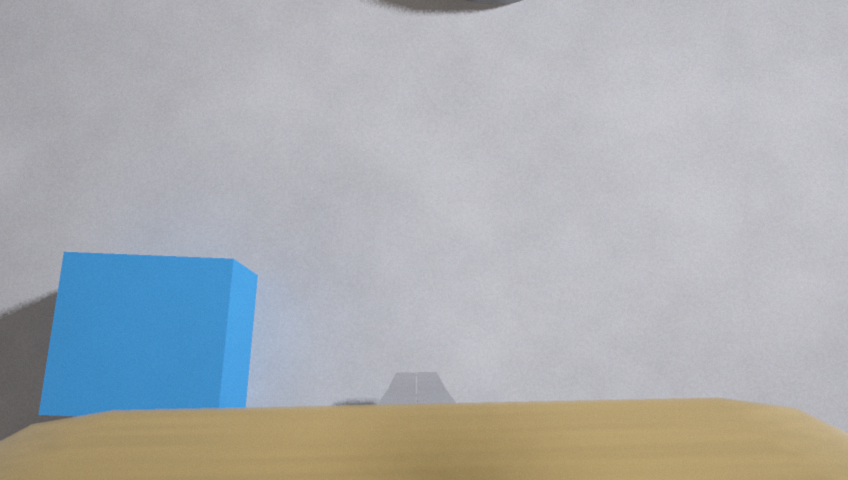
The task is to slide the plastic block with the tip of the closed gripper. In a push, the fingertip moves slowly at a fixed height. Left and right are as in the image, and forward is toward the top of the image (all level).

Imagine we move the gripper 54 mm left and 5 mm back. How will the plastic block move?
It slides, and turns clockwise by about 25° (seen from above).
